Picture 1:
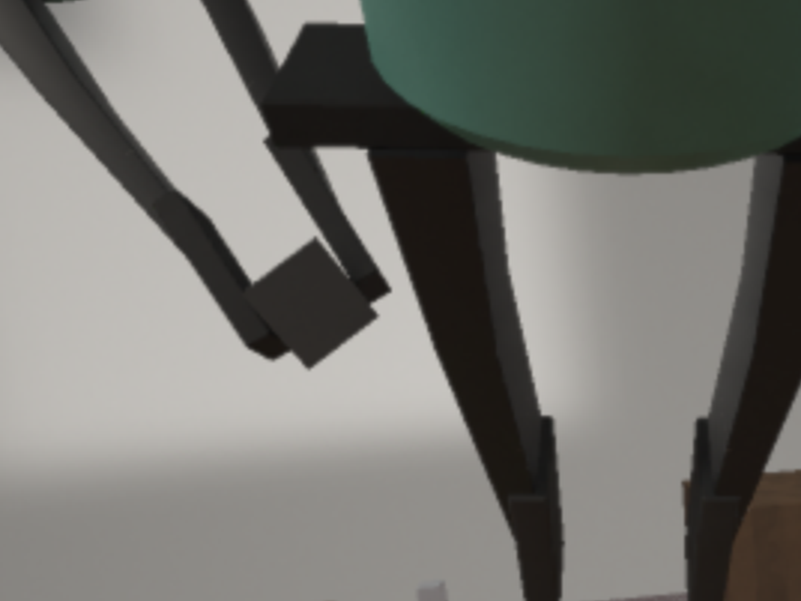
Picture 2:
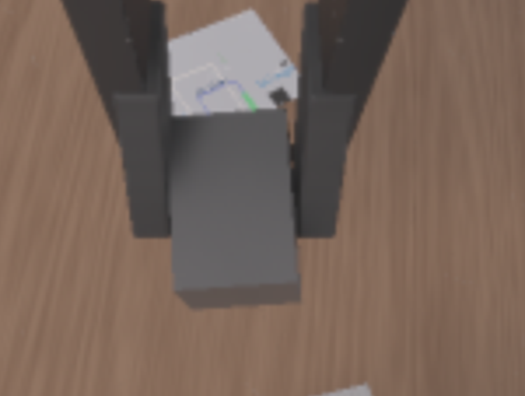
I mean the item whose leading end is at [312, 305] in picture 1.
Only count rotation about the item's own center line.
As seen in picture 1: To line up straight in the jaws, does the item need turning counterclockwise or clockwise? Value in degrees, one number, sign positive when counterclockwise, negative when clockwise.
-6
